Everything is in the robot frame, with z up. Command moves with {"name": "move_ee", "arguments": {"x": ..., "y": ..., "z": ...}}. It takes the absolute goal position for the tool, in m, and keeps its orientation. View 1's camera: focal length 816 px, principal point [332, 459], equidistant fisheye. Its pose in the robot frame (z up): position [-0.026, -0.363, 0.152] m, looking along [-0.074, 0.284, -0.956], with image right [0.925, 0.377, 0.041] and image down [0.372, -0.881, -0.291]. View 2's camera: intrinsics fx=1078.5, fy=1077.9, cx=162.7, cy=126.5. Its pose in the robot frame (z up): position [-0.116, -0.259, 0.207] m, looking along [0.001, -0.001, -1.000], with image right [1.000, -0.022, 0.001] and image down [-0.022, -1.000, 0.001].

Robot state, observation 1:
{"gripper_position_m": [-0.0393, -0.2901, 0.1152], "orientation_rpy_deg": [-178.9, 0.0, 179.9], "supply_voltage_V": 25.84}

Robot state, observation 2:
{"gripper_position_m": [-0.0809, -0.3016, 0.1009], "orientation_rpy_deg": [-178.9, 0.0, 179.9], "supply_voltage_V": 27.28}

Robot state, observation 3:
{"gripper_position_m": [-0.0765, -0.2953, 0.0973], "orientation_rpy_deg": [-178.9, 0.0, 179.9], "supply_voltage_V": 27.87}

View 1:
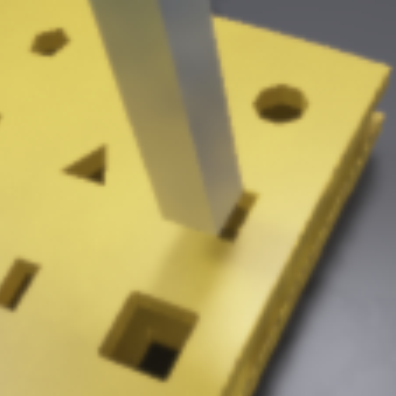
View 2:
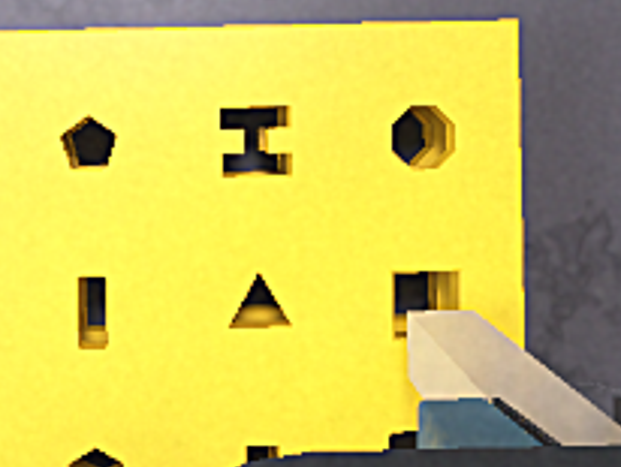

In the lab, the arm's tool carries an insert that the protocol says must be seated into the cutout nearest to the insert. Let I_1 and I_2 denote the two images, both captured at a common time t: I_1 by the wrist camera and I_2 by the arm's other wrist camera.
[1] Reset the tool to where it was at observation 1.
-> {"name": "move_ee", "arguments": {"x": -0.0393, "y": -0.2901, "z": 0.1152}}

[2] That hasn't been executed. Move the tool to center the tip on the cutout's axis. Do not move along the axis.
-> {"name": "move_ee", "arguments": {"x": -0.0766, "y": -0.2904, "z": 0.0973}}

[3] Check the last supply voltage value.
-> 27.87 V
